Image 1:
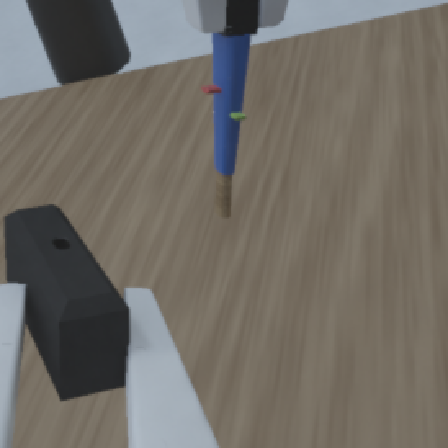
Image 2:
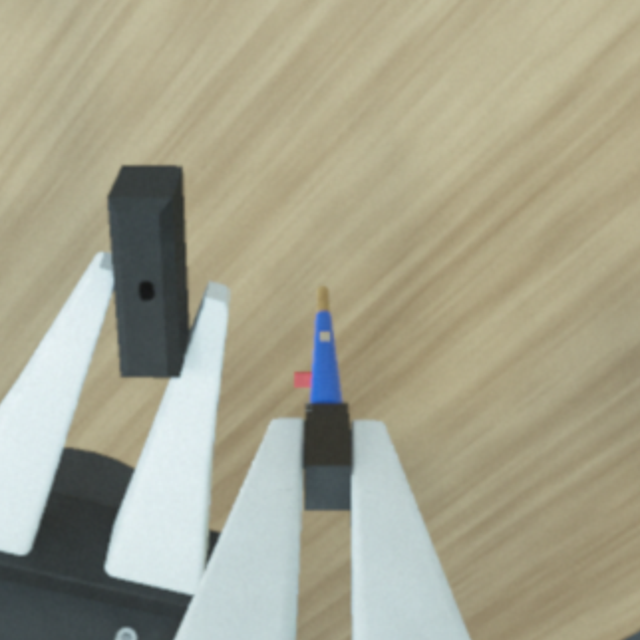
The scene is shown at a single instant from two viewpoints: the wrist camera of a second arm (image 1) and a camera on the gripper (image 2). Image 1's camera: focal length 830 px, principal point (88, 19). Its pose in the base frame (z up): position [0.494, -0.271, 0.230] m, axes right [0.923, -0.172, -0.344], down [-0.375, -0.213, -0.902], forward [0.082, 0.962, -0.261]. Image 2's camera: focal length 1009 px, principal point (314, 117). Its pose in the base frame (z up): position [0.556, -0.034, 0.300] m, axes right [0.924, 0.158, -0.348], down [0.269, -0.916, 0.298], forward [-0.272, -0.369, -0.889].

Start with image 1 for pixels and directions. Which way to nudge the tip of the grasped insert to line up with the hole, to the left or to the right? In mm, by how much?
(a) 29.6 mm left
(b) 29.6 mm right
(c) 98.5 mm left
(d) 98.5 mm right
a
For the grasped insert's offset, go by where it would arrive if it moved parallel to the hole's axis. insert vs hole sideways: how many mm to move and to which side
29.6 mm, left
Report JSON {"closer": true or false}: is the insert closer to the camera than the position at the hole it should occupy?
{"closer": false}
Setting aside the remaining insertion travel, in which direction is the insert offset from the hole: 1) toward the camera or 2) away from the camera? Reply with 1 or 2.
2
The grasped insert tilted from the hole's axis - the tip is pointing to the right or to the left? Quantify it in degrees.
Left, 1°
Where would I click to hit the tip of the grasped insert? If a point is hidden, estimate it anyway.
(222, 214)
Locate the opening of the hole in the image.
(61, 242)
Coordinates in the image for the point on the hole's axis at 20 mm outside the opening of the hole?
(59, 137)
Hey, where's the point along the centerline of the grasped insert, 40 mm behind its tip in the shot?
(232, 8)
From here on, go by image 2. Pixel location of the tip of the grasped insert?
(322, 294)
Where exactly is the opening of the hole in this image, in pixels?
(146, 291)
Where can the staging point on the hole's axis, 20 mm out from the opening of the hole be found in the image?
(125, 356)
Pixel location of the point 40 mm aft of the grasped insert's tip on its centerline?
(326, 442)
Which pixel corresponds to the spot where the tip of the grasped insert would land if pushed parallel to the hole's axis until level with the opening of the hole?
(322, 294)
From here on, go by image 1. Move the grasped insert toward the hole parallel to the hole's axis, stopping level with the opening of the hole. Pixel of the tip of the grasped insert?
(222, 215)
